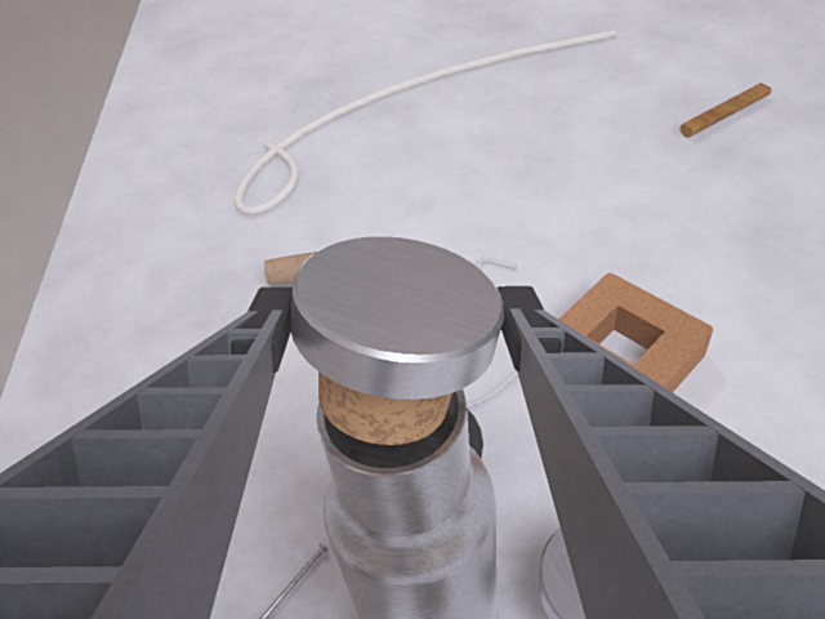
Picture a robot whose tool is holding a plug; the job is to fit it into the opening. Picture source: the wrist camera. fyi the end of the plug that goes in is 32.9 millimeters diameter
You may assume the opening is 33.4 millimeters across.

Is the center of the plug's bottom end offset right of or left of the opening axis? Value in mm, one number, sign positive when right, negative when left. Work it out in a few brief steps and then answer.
Leading end at (383, 396), opening at (390, 408)
Gap along the axis ≈ 5.9 mm
Pushed straight in, it lands at (385, 410)
Its miss has a component of 5.6 px left
Scale that way ≈ 4.07 px/mm
Offset = 5.6 / 4.07 = 1.4 mm
Answer: -1.4

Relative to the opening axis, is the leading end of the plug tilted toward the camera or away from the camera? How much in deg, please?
10° toward

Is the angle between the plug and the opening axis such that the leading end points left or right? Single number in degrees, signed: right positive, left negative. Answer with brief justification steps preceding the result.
Leading end at (383, 396)
30 mm back along its center line: (399, 295)
If it were straight, that would be at (366, 314)
The difference has a component of 36.4 px right
At about 4.68 px/mm, that's 36.4 / 4.68 = 7.8 mm
Its back end leans asin(7.8 / 30) = 15° that way, so its leading end points left
Answer: -15
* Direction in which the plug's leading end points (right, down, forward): [-0.14, 0.81, 0.57]
